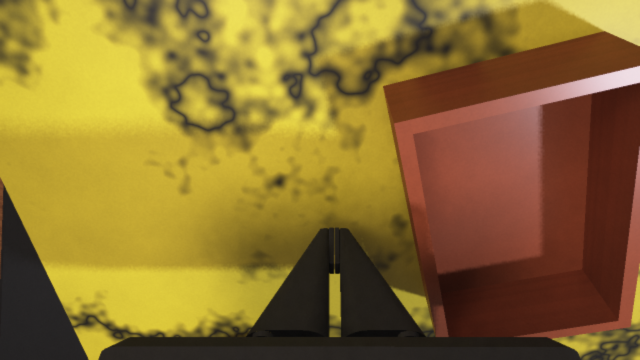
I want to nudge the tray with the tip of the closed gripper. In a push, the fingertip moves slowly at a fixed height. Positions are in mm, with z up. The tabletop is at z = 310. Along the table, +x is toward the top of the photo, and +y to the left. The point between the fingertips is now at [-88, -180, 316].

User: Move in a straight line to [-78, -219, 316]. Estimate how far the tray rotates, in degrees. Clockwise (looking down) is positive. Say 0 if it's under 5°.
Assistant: 0

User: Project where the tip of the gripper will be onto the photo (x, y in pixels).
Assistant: [450, 210]
